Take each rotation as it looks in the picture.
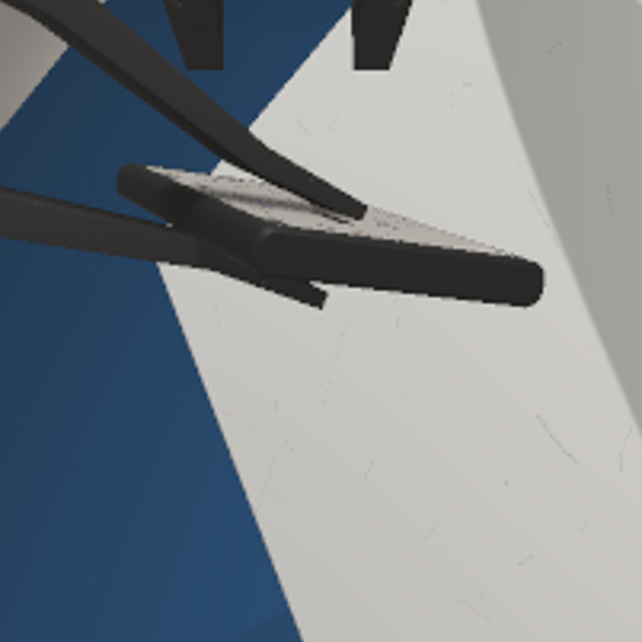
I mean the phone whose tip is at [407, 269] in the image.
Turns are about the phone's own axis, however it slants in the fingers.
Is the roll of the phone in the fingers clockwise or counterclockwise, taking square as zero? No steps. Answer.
counterclockwise
